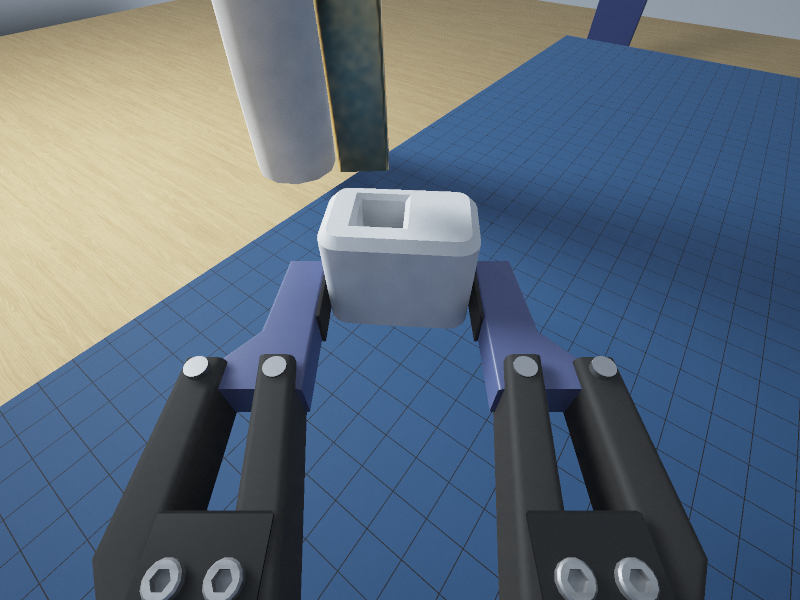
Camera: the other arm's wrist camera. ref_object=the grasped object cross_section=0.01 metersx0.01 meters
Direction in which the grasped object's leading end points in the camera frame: [0.02, 0.67, 0.74]
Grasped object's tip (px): [365, 159]
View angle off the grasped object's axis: 63.0 degrees

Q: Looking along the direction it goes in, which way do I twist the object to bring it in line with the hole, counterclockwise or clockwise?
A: Twist it 5.3° clockwise.

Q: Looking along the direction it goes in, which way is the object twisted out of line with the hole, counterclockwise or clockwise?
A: It's twisted 5.3° counterclockwise out of line.

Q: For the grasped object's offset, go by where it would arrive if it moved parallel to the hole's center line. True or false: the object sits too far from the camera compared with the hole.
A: True

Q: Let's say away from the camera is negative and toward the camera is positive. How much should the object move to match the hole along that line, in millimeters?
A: +2.9 mm
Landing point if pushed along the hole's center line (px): [368, 202]
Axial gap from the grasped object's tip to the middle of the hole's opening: 1.06 cm

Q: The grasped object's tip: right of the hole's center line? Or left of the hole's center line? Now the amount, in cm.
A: 0.28 cm left

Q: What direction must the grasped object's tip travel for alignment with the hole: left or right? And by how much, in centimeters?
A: 0.28 cm right

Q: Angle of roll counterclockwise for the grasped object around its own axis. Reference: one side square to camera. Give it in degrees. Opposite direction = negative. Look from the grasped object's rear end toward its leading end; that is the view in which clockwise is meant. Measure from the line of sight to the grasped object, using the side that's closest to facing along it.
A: -5.1
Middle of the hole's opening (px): [380, 209]
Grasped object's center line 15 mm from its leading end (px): [357, 80]
